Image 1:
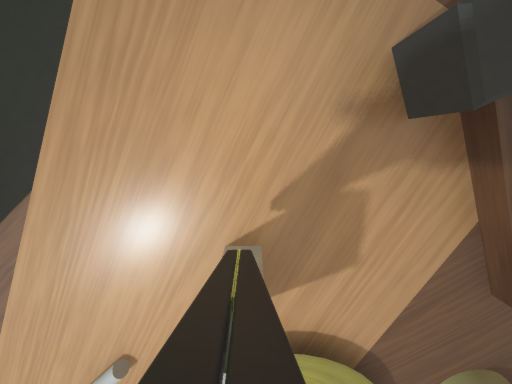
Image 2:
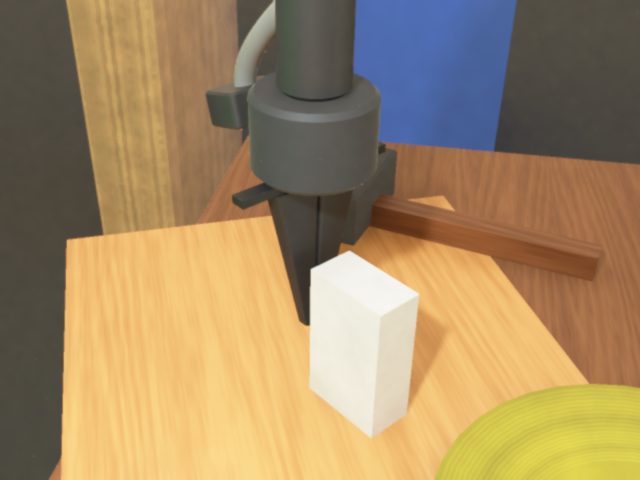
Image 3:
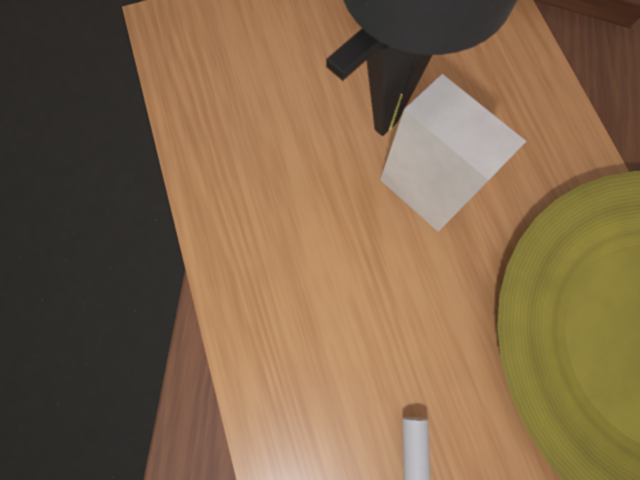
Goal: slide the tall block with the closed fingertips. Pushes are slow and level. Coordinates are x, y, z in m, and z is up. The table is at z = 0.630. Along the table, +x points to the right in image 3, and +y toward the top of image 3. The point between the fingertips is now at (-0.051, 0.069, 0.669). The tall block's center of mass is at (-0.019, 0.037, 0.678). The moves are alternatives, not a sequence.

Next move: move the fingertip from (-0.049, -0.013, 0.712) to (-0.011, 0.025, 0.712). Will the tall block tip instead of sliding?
Yes

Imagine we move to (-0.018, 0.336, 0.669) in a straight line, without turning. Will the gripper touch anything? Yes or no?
Yes
